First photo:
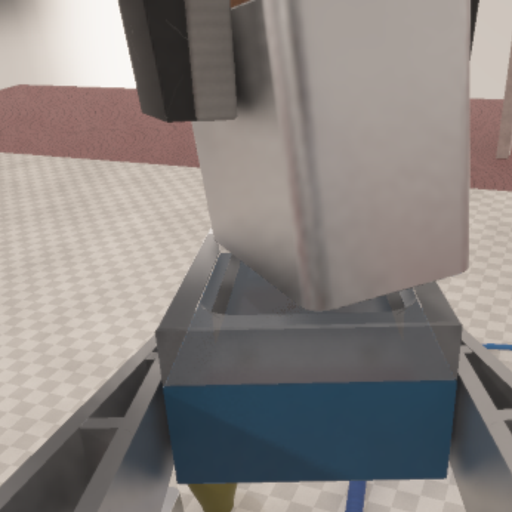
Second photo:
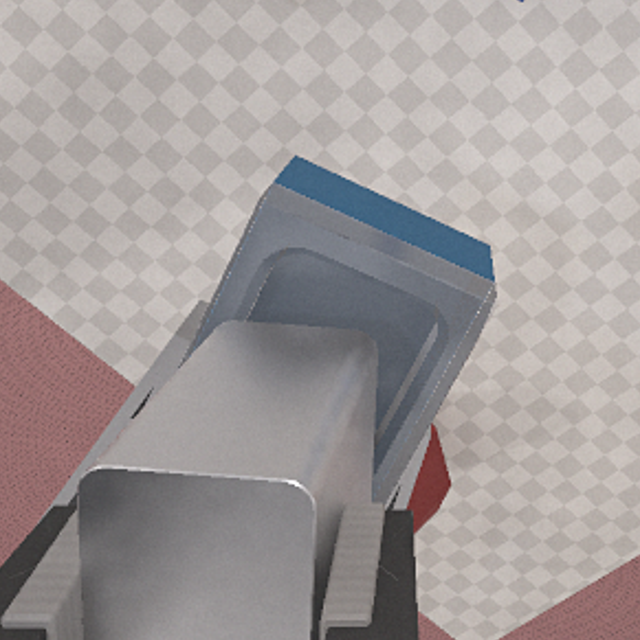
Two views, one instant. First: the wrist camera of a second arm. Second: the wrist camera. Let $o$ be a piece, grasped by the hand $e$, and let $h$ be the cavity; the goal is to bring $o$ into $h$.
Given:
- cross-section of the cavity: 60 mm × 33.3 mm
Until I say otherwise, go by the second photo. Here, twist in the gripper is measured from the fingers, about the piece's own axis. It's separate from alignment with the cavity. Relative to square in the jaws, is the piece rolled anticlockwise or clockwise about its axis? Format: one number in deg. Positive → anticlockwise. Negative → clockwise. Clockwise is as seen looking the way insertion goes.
0
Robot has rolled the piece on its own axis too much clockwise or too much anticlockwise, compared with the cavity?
anticlockwise
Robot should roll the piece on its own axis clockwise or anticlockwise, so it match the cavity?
clockwise
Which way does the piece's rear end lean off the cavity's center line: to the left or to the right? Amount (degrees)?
6° left
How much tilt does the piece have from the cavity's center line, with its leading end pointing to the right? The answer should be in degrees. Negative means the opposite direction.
+6
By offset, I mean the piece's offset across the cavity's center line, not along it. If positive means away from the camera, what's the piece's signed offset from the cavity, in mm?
+8 mm
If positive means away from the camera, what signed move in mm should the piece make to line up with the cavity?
-8 mm
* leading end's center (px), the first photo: (322, 250)
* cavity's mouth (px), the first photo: (307, 255)
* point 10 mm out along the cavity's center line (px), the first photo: (306, 206)
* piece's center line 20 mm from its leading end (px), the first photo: (310, 142)
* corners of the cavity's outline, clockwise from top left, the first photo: (240, 221), (372, 218), (410, 306), (206, 311)
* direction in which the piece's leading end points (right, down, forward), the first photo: [0.12, 0.89, 0.45]
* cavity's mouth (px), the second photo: (297, 416)
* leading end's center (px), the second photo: (292, 464)
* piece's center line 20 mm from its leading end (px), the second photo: (254, 543)
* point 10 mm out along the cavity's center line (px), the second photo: (285, 451)
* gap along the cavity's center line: 3 mm
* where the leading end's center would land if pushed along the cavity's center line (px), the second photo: (296, 453)
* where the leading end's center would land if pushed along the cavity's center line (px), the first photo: (322, 265)
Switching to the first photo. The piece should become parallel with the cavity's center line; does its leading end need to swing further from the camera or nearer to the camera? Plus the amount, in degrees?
0°
